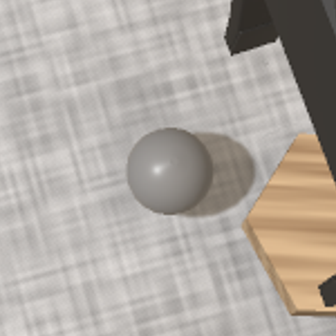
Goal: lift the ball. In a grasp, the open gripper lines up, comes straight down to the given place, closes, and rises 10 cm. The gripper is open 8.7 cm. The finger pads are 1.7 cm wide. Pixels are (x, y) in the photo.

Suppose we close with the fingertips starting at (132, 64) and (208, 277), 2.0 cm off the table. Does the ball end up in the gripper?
Yes.
